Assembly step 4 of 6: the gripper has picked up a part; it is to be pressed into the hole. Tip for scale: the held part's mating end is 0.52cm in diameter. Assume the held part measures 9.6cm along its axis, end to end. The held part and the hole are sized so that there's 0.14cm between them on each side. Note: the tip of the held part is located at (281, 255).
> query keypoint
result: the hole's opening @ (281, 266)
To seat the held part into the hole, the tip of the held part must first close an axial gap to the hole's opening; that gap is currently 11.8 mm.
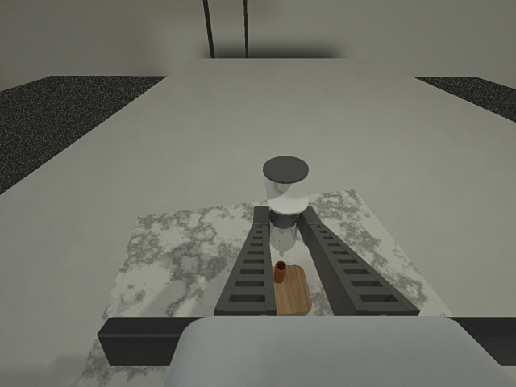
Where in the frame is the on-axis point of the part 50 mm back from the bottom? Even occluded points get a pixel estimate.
(283, 219)

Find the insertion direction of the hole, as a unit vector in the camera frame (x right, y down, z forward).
[0.00, 0.72, 0.70]

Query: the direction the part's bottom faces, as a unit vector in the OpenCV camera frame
[0.06, 0.74, 0.66]

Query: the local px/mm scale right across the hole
1.1

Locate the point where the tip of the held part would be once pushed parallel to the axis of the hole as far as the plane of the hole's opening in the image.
(280, 261)

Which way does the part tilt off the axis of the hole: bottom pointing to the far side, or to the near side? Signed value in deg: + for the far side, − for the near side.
-2

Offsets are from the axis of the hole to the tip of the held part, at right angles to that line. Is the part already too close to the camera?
No

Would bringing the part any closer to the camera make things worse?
No

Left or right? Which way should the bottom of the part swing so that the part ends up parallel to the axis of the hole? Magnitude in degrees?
Left, 4°

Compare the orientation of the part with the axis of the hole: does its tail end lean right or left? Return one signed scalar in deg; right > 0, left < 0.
-4
